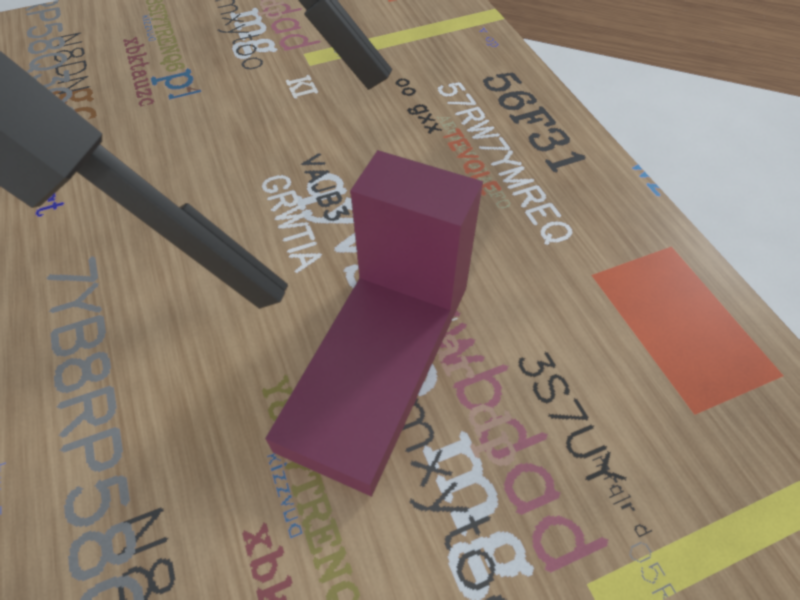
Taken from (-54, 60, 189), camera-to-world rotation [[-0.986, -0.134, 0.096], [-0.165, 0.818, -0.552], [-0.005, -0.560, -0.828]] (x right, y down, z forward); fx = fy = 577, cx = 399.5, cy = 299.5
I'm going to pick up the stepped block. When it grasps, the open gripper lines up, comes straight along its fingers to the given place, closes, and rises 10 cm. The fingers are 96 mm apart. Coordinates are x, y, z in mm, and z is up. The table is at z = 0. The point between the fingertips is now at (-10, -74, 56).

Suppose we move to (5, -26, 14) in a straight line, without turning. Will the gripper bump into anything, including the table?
No
